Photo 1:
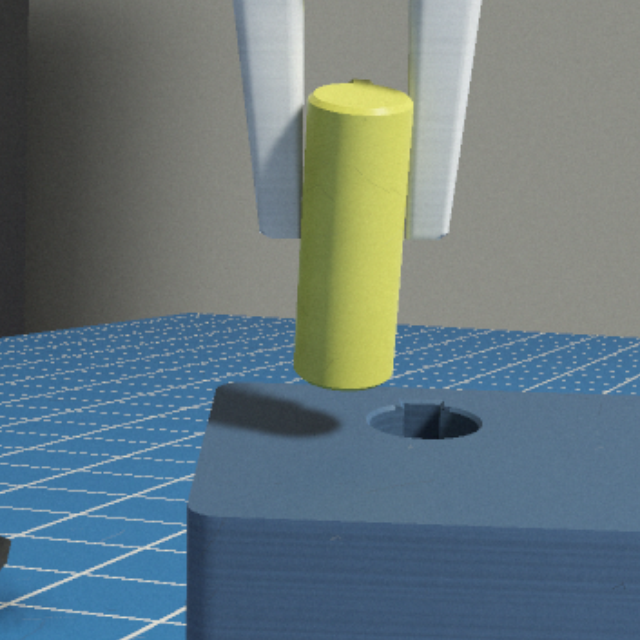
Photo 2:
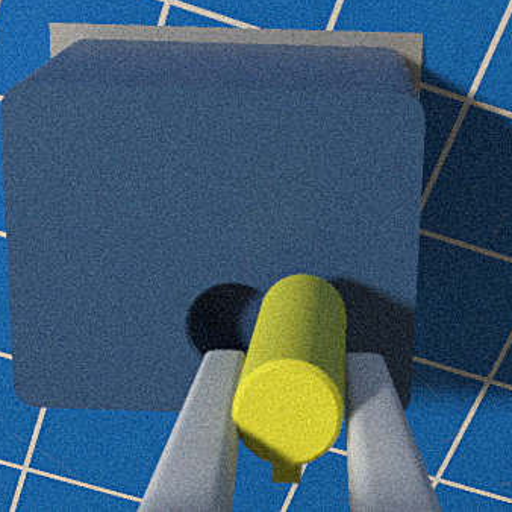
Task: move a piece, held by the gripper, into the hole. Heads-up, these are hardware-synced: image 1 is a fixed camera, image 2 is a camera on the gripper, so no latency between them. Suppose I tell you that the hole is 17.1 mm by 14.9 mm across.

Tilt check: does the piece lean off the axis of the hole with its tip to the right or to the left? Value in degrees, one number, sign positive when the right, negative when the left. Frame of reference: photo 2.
2
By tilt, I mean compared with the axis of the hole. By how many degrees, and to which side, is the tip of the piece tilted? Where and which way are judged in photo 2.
2° to the right
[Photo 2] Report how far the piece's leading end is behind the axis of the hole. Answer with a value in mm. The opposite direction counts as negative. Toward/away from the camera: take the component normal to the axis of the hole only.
-7.7
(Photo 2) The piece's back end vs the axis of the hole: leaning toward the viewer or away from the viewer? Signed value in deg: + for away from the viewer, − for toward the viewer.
-7
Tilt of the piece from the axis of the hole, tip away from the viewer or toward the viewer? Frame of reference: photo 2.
Away
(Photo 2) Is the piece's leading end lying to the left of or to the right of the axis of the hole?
Right
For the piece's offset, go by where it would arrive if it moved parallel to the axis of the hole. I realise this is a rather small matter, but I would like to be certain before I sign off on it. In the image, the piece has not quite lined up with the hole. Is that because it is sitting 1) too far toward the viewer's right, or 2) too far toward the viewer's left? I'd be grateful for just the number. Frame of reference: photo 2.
1
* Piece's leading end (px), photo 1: (342, 373)
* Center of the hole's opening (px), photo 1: (424, 420)
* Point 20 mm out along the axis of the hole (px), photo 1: (431, 279)
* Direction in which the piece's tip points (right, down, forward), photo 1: [-0.05, 0.91, 0.42]
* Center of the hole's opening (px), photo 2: (234, 327)
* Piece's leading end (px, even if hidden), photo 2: (303, 314)
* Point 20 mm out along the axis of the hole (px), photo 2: (221, 388)
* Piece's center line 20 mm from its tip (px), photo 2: (296, 361)
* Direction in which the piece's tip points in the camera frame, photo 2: [0.04, -0.11, 0.99]
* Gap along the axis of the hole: 8.3 mm
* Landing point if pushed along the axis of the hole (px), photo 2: (304, 292)
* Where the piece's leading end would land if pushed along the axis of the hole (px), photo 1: (340, 432)
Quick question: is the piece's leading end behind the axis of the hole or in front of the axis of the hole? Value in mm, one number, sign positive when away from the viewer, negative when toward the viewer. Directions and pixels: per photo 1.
-6.8
